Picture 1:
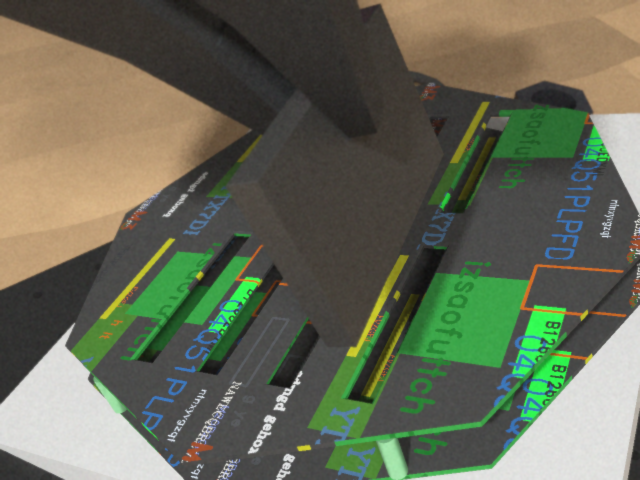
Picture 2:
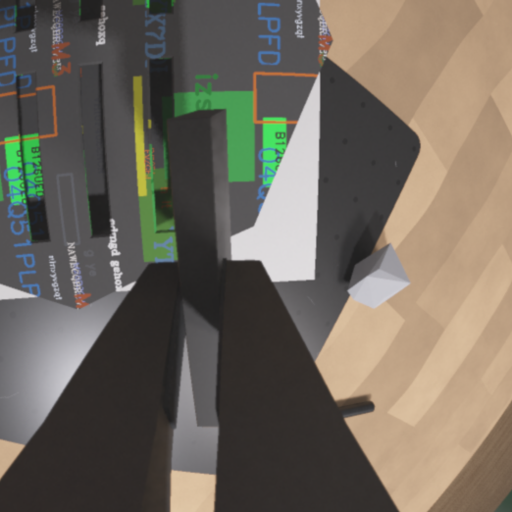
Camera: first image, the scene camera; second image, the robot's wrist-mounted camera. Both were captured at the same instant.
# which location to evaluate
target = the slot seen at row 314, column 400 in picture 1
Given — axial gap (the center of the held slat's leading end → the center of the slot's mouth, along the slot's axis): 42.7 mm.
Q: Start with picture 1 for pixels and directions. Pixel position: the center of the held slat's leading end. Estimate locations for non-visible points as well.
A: (391, 240)
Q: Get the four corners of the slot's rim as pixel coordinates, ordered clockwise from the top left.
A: (423, 243), (446, 245), (371, 401), (344, 396)
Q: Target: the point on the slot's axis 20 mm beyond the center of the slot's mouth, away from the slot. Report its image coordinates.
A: (383, 258)
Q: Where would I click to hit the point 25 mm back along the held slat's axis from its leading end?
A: (344, 146)
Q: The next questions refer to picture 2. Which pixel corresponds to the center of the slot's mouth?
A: (162, 145)
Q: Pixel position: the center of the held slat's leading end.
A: (217, 227)
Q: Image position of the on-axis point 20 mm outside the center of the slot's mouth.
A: (158, 148)
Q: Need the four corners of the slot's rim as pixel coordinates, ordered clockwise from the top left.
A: (148, 58), (171, 57), (177, 230), (156, 231)
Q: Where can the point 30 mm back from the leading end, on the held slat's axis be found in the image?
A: (206, 275)
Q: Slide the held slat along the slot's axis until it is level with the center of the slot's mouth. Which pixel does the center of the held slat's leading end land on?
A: (209, 198)
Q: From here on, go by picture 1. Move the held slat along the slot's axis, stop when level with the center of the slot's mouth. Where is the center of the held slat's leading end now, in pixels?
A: (430, 375)
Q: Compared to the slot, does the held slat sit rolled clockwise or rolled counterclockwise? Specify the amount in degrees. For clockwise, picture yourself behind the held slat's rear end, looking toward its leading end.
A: Counterclockwise, 1 degree
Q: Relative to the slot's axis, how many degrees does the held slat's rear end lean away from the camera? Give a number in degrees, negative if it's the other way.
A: 1
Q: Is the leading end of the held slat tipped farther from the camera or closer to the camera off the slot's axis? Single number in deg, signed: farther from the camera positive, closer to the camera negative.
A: -1
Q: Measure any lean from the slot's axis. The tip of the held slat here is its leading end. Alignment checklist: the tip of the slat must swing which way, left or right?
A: left
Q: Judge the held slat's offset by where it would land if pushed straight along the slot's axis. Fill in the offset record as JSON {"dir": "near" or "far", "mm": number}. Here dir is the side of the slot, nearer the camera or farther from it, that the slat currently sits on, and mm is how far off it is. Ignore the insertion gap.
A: {"dir": "near", "mm": 24.5}
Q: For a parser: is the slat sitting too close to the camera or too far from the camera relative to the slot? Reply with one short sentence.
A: It is too close to the camera.
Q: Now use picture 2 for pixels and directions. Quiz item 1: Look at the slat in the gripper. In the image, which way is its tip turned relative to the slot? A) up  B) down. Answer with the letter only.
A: A
